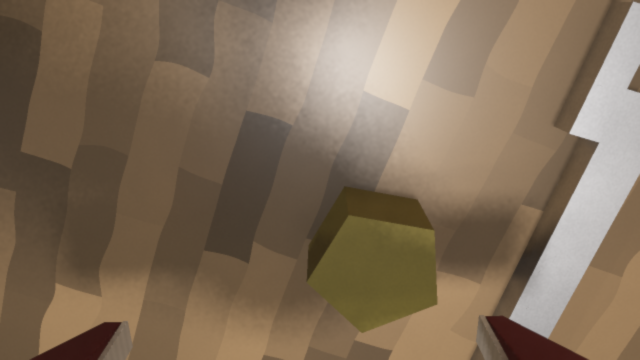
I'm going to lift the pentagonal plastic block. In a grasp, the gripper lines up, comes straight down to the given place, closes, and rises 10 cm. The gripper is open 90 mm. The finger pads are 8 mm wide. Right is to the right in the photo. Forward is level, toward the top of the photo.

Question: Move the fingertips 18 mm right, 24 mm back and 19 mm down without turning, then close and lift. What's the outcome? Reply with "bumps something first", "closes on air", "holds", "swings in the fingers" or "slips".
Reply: closes on air

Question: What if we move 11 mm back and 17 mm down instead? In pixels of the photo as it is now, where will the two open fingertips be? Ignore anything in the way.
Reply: (157, 328) and (454, 323)

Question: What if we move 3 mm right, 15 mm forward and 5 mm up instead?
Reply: (126, 296) and (504, 290)

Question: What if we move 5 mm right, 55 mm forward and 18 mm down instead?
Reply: (147, 112) and (496, 105)
